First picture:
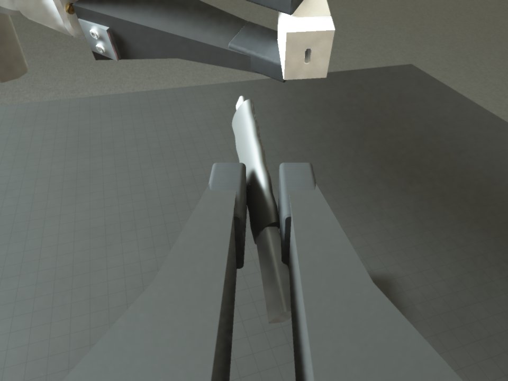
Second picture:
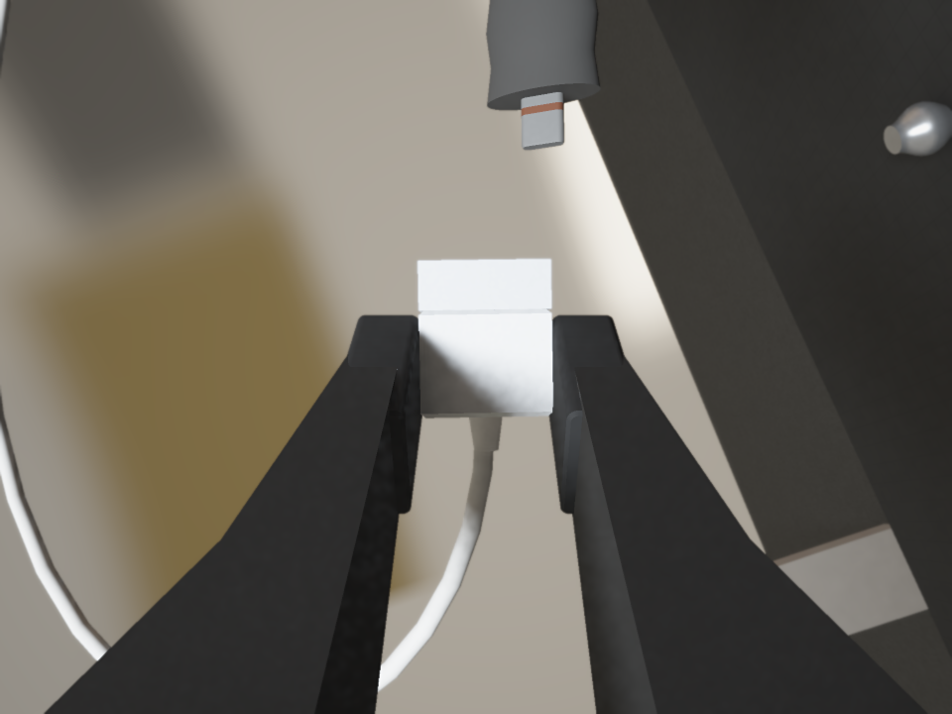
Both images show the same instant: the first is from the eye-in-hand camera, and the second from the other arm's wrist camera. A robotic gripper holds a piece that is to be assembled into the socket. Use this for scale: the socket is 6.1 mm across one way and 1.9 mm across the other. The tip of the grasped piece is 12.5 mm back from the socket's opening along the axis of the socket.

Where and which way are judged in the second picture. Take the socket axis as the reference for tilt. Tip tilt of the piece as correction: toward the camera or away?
As correction, the tip should be tilted 6° away from the camera.
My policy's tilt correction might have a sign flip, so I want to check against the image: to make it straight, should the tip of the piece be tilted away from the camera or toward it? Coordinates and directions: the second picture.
The tip should be tilted away from the camera.
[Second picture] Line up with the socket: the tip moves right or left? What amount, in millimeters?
8.9 mm left
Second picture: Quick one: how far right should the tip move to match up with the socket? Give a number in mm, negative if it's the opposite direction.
-8.9
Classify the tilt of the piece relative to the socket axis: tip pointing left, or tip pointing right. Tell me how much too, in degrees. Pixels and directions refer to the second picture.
0°
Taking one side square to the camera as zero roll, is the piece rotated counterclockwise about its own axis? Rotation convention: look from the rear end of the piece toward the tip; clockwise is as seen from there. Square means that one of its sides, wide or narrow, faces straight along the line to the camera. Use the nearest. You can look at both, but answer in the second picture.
no
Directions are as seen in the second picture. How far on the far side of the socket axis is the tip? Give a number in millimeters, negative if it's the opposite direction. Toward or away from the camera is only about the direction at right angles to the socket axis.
-24.2
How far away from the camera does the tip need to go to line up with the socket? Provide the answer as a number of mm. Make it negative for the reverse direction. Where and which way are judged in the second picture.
24.2
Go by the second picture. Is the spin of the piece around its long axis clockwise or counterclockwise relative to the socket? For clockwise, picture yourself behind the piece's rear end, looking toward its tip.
clockwise
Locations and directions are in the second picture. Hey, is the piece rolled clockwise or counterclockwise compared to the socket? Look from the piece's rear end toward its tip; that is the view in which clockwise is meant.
clockwise
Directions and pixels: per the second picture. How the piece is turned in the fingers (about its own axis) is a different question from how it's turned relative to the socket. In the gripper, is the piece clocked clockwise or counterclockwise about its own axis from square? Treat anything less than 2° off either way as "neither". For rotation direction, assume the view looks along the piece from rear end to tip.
clockwise
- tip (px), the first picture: (239, 101)
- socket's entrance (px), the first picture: (307, 56)
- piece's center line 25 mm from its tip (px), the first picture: (251, 158)
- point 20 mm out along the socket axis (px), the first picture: (316, 97)
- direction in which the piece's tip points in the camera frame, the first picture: [-0.17, -0.84, 0.52]
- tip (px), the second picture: (543, 146)
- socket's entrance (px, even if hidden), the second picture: (483, 266)
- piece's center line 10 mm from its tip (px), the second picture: (541, 72)
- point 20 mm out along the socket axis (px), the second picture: (481, 143)
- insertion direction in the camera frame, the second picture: [0.02, 1.00, 0.01]
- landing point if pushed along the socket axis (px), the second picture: (544, 242)
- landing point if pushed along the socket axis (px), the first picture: (238, 76)
